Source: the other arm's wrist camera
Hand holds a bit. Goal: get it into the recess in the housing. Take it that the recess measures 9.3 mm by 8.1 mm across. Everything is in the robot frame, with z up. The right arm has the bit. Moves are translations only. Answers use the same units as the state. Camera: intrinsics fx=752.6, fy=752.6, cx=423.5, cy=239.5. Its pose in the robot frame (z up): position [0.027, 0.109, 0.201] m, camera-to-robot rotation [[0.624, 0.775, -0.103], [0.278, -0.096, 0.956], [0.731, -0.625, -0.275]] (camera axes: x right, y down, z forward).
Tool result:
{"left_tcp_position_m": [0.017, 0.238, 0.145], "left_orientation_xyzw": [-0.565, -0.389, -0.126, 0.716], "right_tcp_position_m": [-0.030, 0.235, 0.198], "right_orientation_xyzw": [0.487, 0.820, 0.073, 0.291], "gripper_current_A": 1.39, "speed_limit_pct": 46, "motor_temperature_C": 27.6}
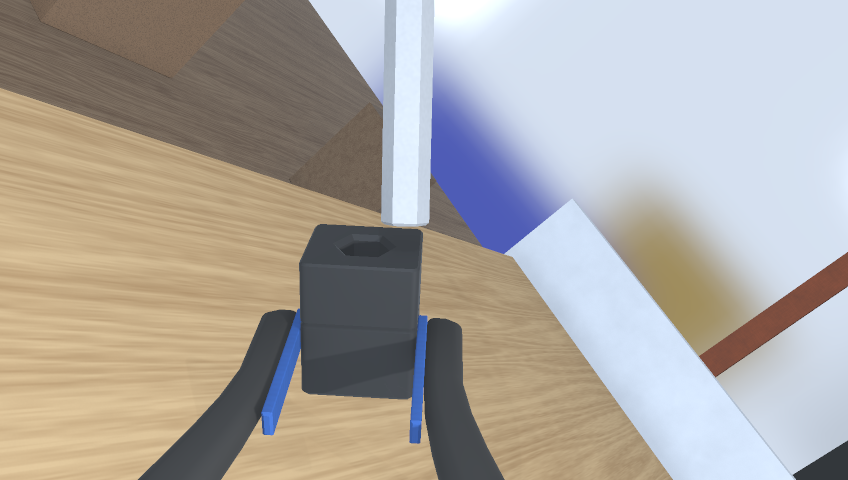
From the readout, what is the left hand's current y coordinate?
0.238
